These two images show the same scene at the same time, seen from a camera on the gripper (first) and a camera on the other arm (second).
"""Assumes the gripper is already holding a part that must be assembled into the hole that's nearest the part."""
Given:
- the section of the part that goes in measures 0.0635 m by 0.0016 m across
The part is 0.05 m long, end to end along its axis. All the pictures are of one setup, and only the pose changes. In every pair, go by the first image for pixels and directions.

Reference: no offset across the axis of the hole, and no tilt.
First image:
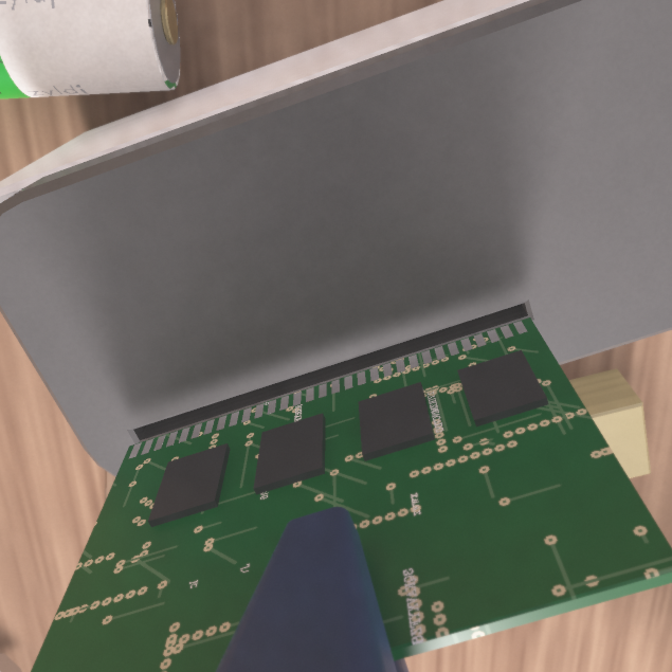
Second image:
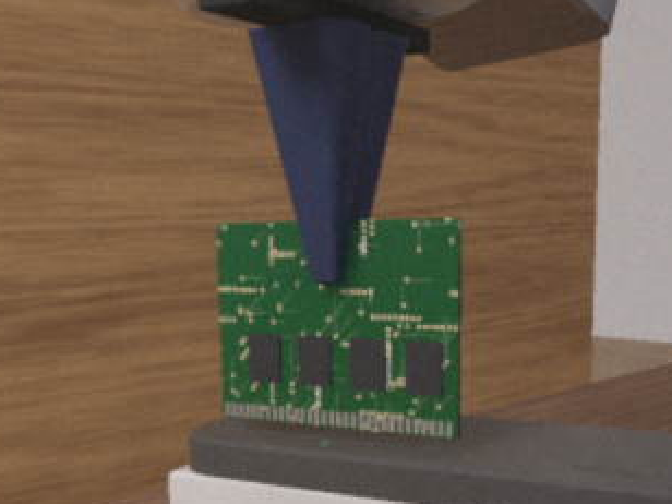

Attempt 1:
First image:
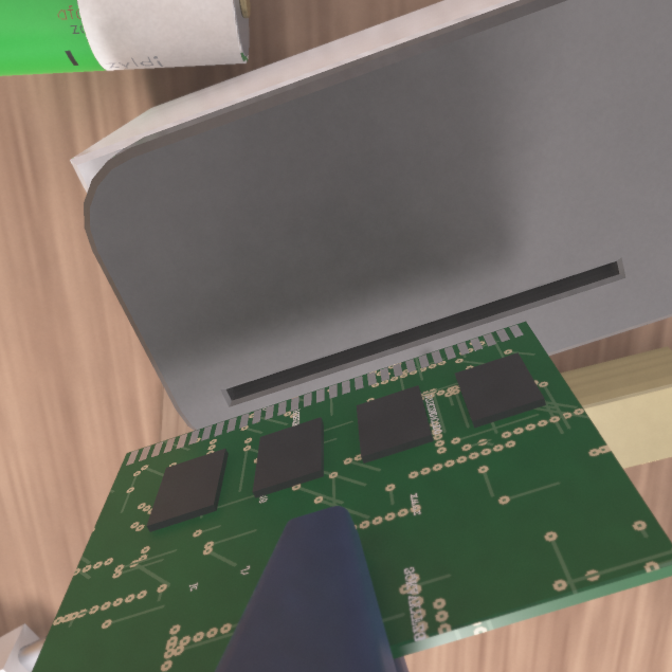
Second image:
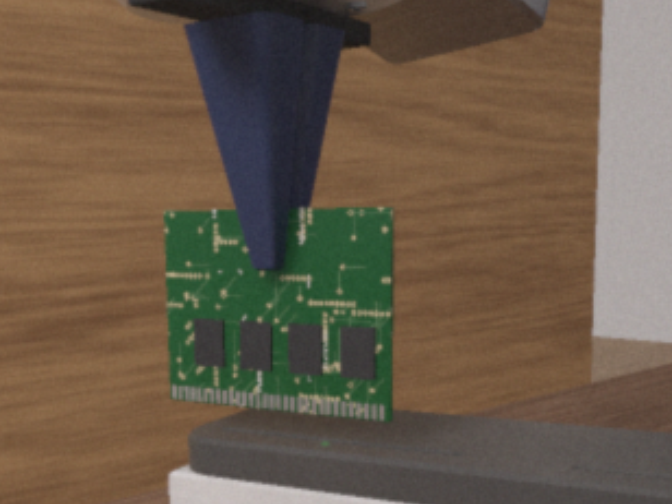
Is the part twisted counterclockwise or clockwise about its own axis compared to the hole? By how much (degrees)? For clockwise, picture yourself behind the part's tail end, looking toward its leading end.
0.0°
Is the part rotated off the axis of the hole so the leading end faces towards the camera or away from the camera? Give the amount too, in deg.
away, 0.7°
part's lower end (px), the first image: [323, 392]
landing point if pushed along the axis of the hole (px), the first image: [323, 371]
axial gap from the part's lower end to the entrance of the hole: 6.5 mm

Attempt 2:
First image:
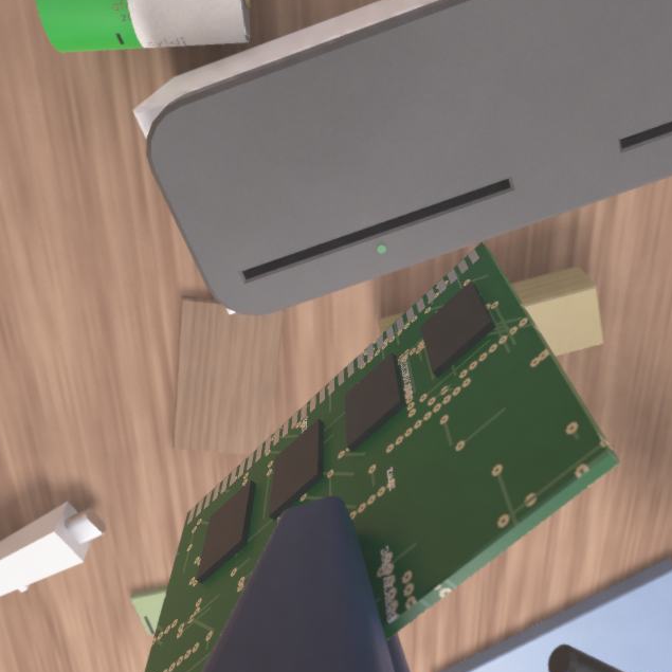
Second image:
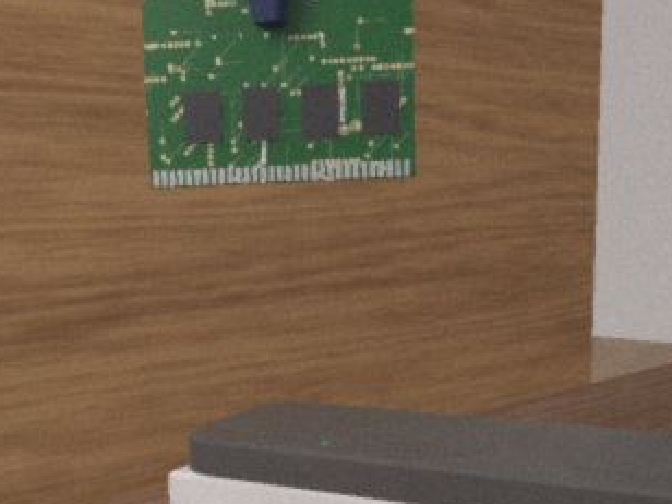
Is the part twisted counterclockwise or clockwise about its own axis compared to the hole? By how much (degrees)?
counterclockwise, 26.4°
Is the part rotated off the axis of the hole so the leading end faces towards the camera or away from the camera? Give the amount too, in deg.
away, 1.4°
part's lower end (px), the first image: [327, 389]
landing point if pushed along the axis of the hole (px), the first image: [319, 247]
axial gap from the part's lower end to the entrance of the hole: 62.1 mm

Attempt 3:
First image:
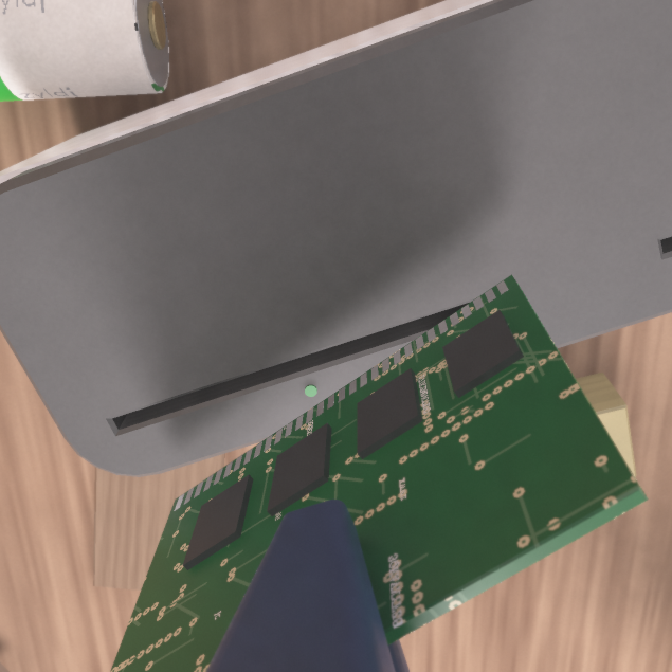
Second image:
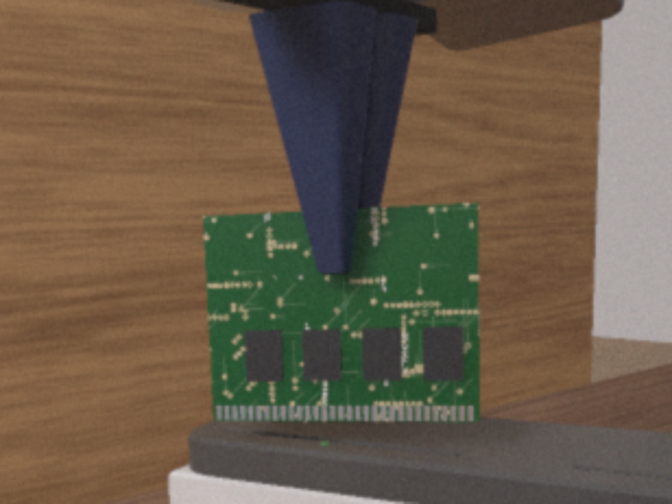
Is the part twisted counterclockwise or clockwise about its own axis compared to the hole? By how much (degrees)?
counterclockwise, 17.7°
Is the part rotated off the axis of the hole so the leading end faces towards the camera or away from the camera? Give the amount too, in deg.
away, 0.1°
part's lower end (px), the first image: [336, 397]
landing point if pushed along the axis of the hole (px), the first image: [336, 378]
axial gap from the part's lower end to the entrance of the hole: 6.0 mm
